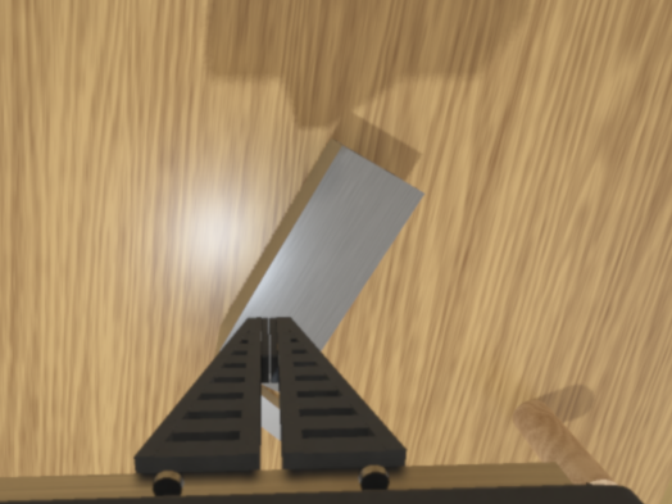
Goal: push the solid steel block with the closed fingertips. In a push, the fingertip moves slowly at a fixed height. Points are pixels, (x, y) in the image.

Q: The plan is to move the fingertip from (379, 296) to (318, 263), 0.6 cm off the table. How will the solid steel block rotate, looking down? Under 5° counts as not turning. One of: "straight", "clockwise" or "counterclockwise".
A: straight
